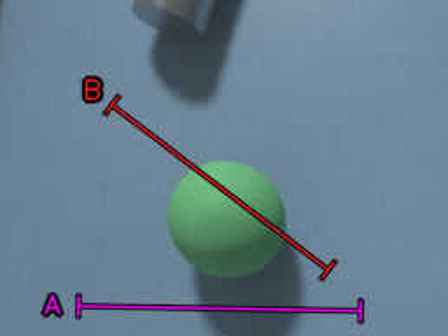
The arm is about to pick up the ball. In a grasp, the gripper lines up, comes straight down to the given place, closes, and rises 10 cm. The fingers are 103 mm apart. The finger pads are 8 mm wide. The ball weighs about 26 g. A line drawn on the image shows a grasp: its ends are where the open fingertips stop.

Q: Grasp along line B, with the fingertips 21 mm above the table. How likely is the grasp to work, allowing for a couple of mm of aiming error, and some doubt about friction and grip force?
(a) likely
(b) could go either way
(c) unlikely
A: a
